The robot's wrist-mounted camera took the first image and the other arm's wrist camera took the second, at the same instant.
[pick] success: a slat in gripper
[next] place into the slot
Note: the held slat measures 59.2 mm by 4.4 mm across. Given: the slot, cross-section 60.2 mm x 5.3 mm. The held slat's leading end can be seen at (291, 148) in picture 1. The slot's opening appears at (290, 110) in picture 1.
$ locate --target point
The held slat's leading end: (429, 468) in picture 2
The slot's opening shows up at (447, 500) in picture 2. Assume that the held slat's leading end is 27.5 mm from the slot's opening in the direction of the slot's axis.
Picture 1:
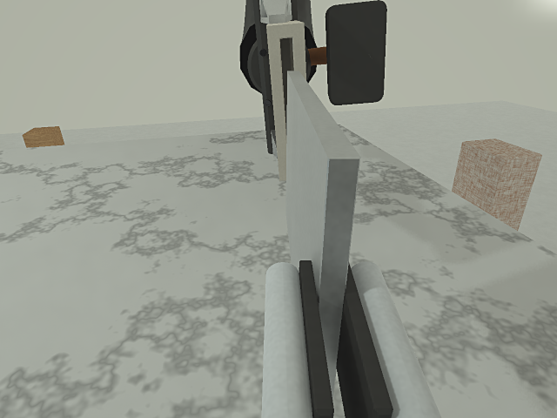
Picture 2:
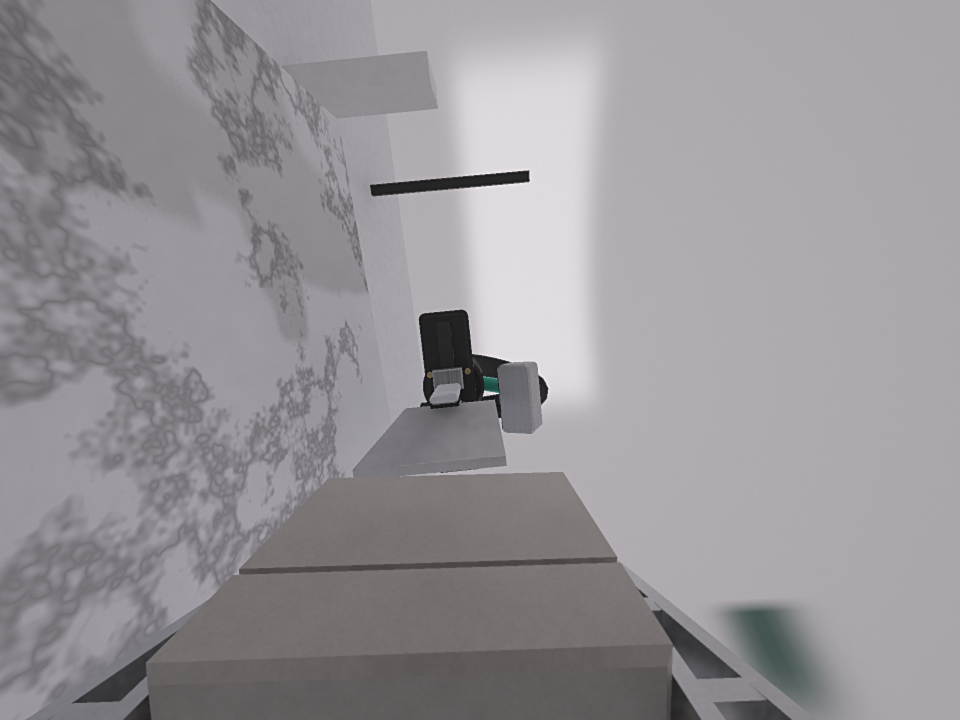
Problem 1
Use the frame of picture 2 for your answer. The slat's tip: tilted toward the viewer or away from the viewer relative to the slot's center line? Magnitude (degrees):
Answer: away, 2°
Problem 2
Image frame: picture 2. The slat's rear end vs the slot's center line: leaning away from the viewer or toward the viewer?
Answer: toward
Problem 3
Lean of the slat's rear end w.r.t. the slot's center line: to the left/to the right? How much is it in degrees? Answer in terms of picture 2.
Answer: right, 1°
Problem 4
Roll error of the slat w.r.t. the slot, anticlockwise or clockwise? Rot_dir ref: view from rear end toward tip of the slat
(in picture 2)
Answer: clockwise
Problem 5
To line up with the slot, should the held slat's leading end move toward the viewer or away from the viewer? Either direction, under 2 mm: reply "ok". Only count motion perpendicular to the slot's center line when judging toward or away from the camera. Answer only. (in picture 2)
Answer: toward
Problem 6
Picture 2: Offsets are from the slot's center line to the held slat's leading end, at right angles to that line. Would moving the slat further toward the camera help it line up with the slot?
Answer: Yes
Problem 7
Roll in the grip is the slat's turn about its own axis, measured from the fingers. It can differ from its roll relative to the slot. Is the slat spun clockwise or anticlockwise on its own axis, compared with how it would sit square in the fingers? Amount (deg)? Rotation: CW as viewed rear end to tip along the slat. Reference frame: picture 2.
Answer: 0°
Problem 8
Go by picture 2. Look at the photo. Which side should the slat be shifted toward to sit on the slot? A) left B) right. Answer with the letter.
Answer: B
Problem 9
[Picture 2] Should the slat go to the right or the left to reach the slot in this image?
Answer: The right
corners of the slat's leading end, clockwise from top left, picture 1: (287, 70), (299, 70), (295, 212), (285, 212)
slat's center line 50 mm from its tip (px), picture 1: (303, 204)
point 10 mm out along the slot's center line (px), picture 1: (291, 115)
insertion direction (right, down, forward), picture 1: [-0.02, -0.48, 0.88]
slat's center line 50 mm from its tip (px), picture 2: (443, 427)
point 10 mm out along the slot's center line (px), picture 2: (449, 485)
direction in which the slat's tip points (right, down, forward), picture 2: [0.00, 0.11, -0.99]
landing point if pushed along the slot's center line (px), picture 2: (417, 504)
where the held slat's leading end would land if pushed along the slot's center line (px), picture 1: (289, 129)
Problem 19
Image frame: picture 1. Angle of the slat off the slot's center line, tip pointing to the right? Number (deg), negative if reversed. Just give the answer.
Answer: -1
